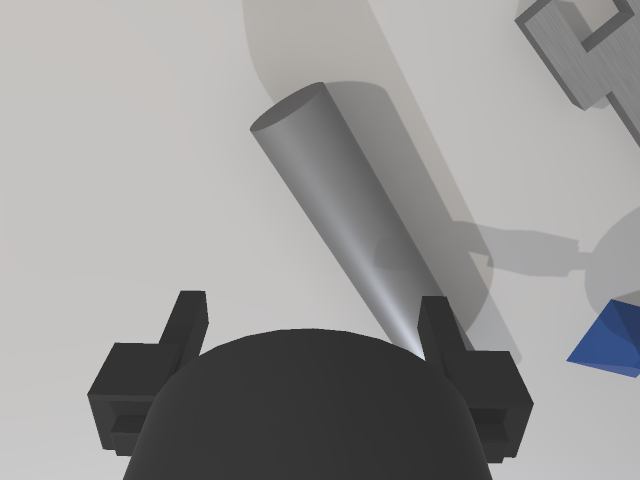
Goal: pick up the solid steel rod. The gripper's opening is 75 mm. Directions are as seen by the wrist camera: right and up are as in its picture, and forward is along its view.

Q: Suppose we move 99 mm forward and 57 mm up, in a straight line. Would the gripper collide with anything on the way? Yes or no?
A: Yes
